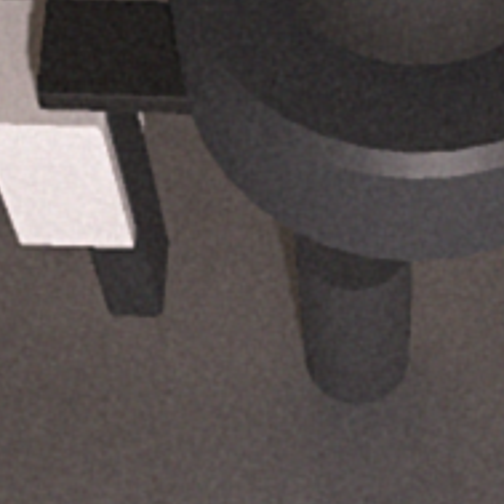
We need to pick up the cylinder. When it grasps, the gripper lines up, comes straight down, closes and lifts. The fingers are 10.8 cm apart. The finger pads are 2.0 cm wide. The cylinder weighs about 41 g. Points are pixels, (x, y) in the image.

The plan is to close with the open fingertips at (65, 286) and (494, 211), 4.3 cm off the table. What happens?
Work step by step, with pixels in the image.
Way in: clear.
The fingers overlap it by 3.3 cm from their tips.
They only catch its edge, so the first finger pushes it aside.
Answer: A finger catches its edge, and pushes it aside.
